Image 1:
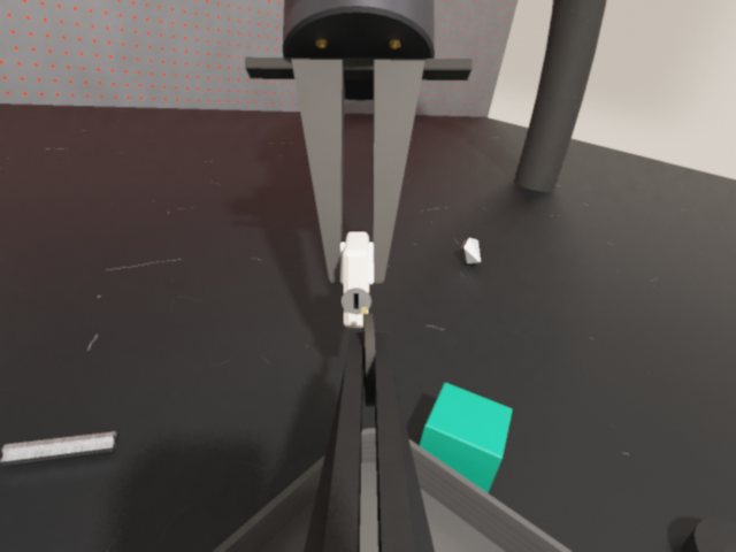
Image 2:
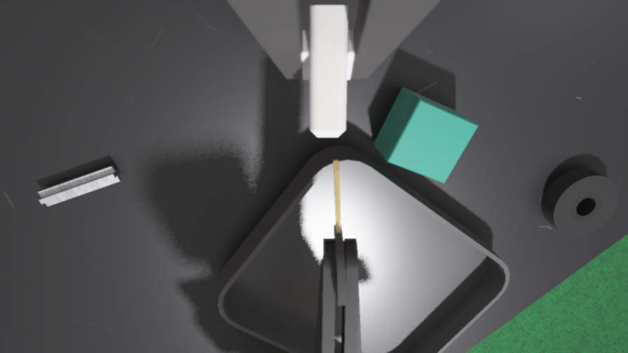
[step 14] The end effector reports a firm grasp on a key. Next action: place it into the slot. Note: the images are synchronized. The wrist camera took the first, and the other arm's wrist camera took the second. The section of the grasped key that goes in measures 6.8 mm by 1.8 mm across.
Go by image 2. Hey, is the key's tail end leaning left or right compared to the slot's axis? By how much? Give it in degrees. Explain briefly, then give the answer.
Tip at (336, 160)
50 mm back along its center line: (340, 289)
If it were straight, that would be at (334, 288)
The difference has a component of 6.0 px right
At about 2.66 px/mm, that's 6.0 / 2.66 = 2.3 mm
Its tail end leans asin(2.3 / 50) = 3° that way, so its tip points left
Answer: right, 3°

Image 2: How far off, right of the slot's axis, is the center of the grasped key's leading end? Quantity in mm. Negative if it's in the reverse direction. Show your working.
Tip at (336, 160), slot at (326, 126)
Gap along the axis ≈ 11.7 mm
Pushed straight in, it lands at (336, 126)
Its miss has a component of 10.0 px right
Scale that way ≈ 2.95 px/mm
Offset = 10.0 / 2.95 = 3.4 mm
Answer: 3.4

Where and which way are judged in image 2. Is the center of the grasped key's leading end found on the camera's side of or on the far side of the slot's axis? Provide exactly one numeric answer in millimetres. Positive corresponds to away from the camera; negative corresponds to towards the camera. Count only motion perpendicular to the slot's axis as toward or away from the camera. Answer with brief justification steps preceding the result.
Image 2: tip at (336, 160), slot at (326, 126)
Image 1: tip at (364, 312), slot at (356, 301)
Let g be the gap along the axis, d the offset away from image 2's camera, and s the offset to the right in image 2
s ≈ 3.4 mm
In image 2 it looks 11.5 mm out along the axis: 0.99 g - 0.15 d = 11.5
In image 1 it looks 4.3 mm out along the axis: 0.37 g + 0.92 d - 0.1 s = 4.3
Solving: g = 11.7 mm, d = 0.4 mm
Answer: 0.4

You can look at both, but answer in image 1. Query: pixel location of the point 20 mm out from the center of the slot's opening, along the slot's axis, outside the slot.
(355, 320)

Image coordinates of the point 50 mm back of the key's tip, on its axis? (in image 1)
(370, 375)

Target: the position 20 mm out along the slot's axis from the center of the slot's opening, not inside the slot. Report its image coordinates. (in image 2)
(326, 183)

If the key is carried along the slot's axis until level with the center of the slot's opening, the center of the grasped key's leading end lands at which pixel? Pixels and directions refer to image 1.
(364, 301)
